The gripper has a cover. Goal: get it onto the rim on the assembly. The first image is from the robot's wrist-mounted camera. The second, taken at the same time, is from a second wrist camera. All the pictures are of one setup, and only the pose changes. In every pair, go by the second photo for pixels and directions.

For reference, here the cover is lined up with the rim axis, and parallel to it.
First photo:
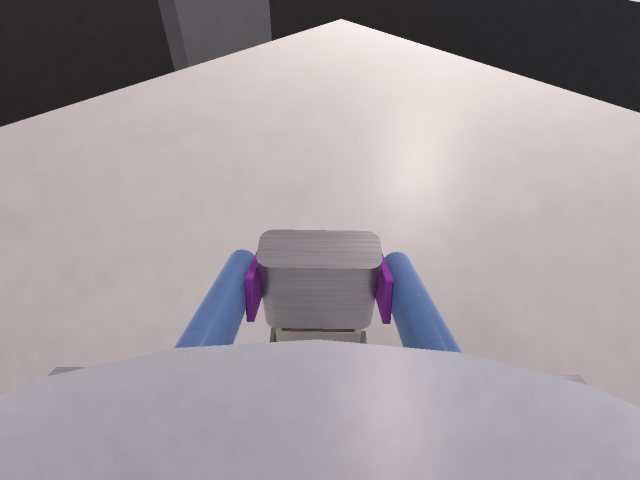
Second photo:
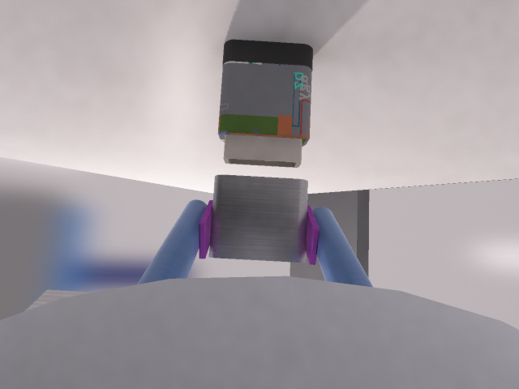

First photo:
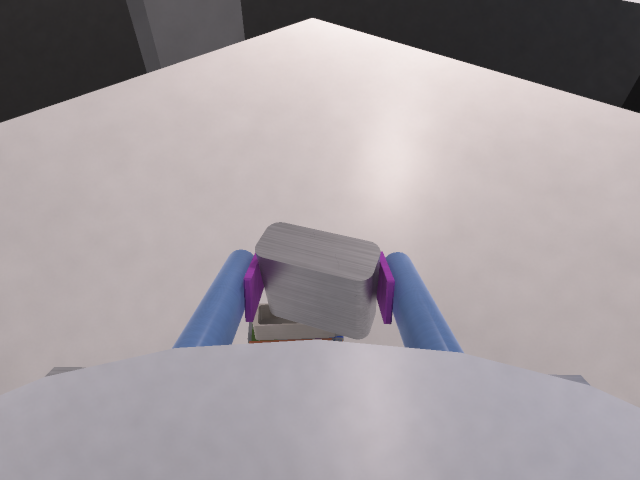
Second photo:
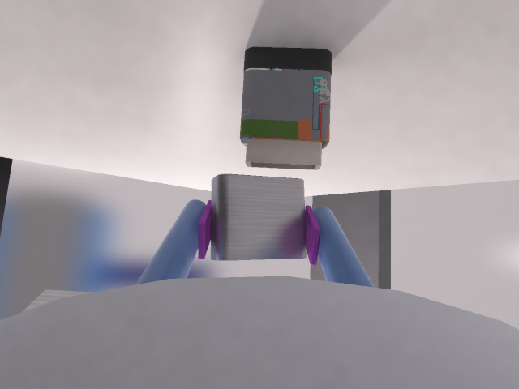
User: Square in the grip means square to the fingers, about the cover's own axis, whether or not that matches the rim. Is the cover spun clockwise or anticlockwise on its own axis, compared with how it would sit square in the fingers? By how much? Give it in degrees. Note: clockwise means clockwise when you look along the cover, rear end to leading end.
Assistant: 19.5 degrees clockwise

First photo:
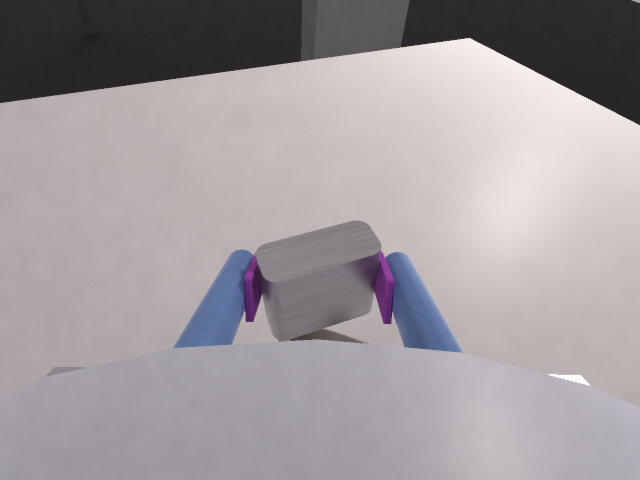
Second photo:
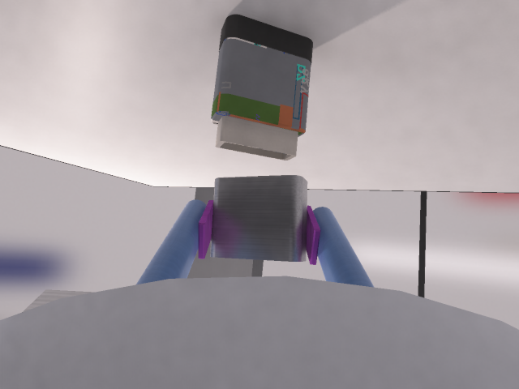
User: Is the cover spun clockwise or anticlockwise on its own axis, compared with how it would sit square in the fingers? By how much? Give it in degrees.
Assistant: 21.0 degrees anticlockwise

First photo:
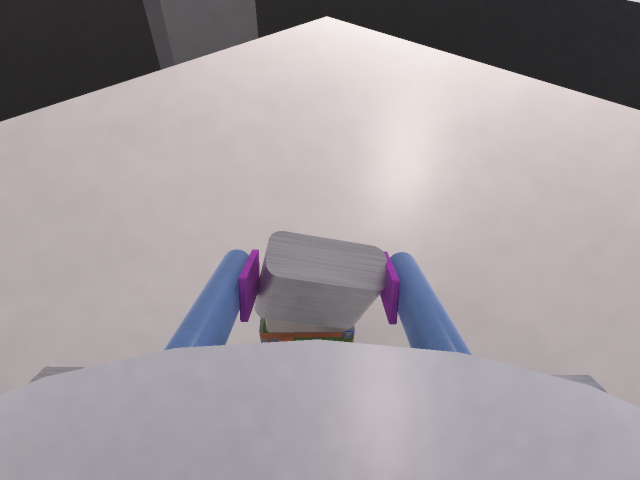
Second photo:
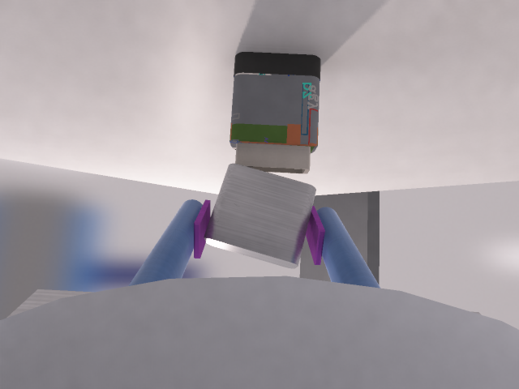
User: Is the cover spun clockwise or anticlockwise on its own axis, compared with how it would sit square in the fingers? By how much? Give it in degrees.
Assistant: 1.3 degrees clockwise

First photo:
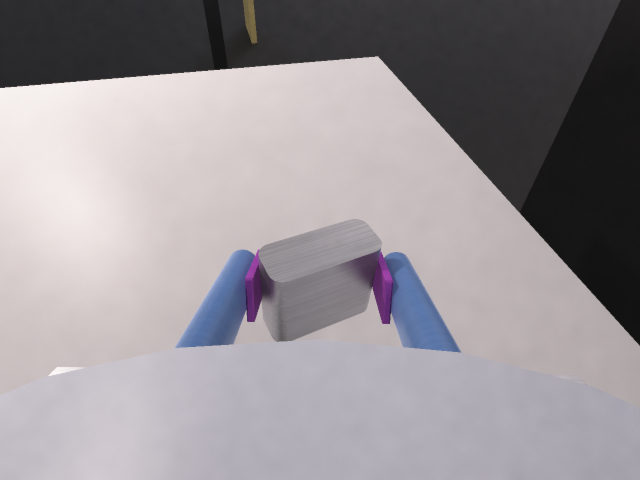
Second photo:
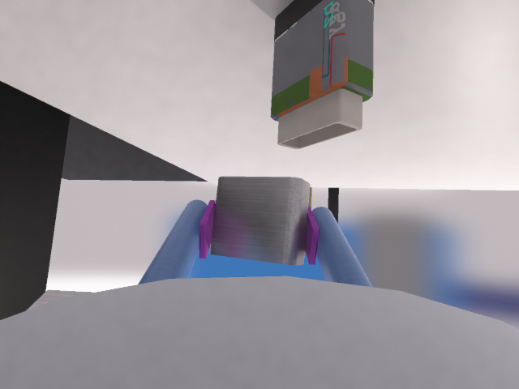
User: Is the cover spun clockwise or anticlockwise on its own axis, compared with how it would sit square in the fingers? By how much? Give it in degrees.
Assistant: 27.3 degrees anticlockwise
